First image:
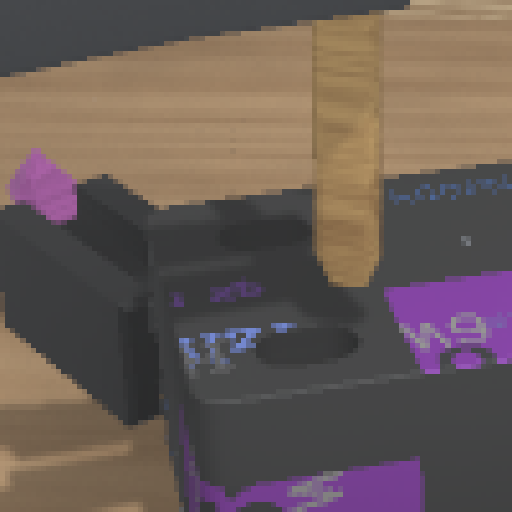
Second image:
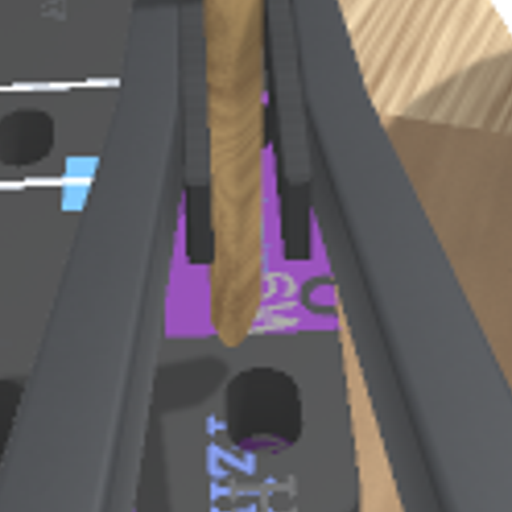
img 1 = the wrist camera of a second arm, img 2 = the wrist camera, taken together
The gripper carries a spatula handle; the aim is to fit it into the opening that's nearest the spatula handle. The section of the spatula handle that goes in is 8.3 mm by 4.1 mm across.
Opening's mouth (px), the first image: (307, 346)
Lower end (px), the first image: (348, 281)
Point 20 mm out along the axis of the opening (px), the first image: (298, 200)
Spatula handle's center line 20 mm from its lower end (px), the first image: (347, 136)
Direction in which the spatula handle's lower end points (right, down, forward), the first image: [-0.01, 0.90, 0.44]
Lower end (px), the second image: (236, 332)
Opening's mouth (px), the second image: (263, 409)
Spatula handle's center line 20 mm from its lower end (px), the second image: (235, 201)
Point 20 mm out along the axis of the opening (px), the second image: (257, 287)
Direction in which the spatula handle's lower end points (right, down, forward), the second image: [0.04, 0.84, 0.54]
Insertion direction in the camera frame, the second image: [0.08, 0.82, 0.56]
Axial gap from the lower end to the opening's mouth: 6.8 mm
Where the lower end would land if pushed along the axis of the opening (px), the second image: (239, 371)
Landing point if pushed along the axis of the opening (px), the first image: (350, 329)
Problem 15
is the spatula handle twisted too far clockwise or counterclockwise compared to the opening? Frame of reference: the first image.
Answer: clockwise
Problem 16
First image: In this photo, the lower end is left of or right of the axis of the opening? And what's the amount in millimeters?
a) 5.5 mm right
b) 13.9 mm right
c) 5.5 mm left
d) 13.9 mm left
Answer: a
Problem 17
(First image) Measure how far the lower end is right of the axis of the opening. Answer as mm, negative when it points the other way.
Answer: 5.5
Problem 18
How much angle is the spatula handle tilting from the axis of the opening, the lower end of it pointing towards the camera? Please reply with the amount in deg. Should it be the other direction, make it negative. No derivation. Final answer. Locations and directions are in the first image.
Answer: -2
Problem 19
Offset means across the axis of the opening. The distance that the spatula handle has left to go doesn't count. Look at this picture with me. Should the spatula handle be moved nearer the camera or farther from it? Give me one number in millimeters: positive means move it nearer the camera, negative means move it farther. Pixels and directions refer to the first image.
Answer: +3.5 mm
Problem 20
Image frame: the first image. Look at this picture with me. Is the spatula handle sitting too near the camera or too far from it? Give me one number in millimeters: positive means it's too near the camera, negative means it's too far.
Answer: -3.5 mm
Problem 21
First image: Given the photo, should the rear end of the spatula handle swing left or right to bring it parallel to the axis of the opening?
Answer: Left
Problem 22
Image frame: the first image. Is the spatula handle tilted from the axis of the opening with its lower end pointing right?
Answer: No
